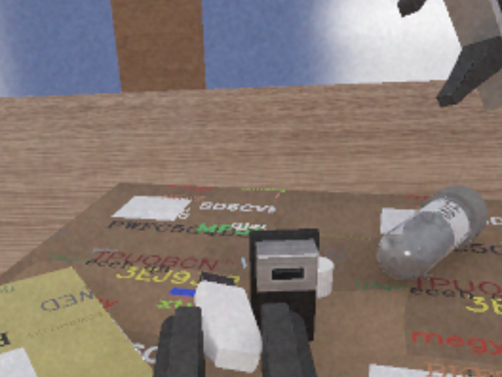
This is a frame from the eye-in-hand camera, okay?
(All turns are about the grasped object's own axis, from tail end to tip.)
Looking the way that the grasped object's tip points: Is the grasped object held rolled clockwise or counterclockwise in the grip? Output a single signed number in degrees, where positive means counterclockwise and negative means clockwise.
-18
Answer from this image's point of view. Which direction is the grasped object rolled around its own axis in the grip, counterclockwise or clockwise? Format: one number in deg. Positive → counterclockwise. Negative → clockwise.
-18
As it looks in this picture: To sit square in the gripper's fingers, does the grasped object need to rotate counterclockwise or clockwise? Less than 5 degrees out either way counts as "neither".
counterclockwise
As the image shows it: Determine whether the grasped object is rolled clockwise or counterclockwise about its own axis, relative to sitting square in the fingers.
clockwise
